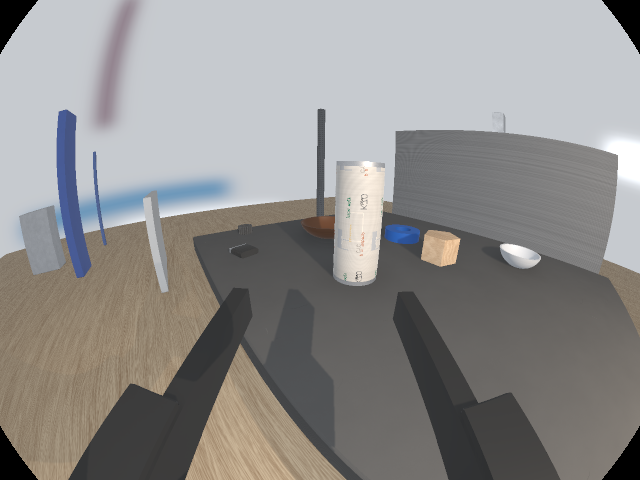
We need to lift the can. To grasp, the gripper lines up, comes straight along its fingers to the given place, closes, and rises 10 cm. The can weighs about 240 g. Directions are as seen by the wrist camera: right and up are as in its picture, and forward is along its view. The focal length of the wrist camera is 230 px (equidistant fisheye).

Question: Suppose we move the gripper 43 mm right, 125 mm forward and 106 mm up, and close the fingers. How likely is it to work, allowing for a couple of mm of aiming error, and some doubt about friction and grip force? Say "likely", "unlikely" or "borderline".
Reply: borderline
